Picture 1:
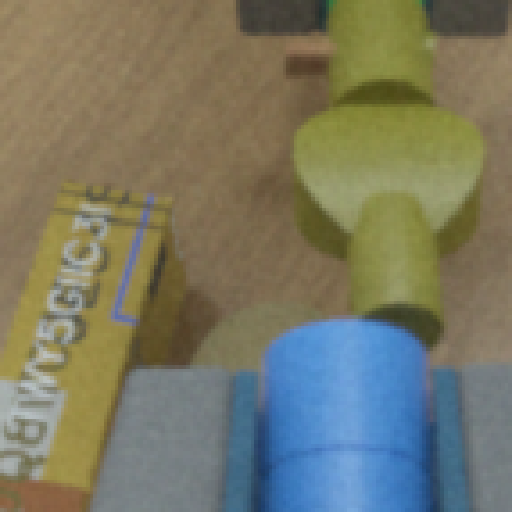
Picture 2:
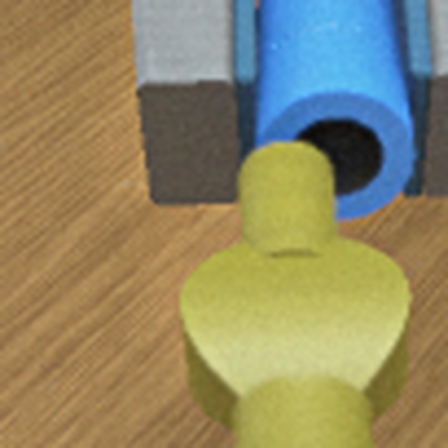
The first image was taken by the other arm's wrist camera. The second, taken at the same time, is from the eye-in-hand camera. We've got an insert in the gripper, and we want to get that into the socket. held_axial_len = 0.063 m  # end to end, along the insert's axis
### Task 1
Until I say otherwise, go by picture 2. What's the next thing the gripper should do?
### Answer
Tilt the insert's back end 10° towards the camera, pivoting on its tip. Move the insert 4.5 mm right. Then slide it straight in.
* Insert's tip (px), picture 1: x=398, y=332
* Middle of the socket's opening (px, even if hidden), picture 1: x=345, y=362
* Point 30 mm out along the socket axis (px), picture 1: x=343, y=77
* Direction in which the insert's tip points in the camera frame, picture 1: [0.05, 0.59, -0.81]
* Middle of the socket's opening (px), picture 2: x=336, y=157
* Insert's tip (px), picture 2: x=285, y=173
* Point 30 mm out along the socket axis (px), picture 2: x=355, y=397
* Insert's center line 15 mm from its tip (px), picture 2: x=294, y=308
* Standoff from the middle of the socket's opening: 2.5 mm
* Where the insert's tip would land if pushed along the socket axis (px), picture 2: x=284, y=156
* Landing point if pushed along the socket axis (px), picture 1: x=399, y=359
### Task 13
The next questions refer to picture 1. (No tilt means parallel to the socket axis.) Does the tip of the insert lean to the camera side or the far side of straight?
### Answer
It leans to the camera side, by 9°.
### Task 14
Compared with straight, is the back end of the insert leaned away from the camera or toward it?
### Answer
Away from the camera
